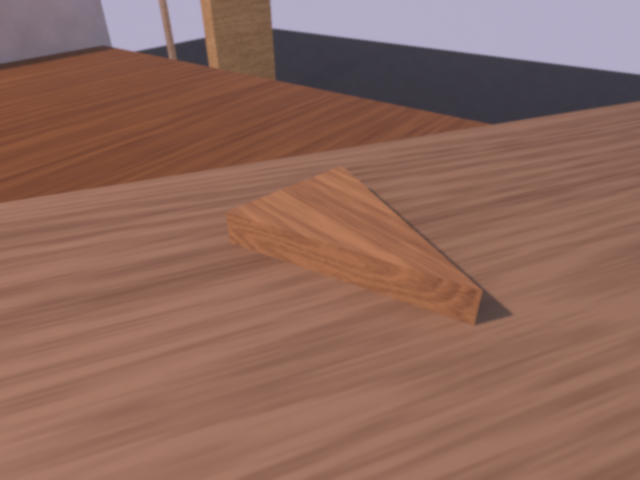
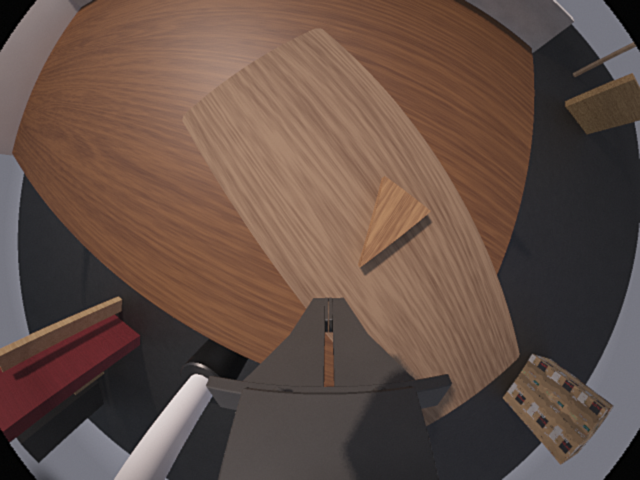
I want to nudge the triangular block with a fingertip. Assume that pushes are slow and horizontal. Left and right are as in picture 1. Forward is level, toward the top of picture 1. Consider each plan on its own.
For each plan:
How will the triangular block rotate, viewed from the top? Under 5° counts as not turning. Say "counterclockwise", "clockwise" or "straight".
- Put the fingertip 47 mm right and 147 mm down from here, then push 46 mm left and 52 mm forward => straight
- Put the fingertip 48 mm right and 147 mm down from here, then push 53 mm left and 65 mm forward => straight
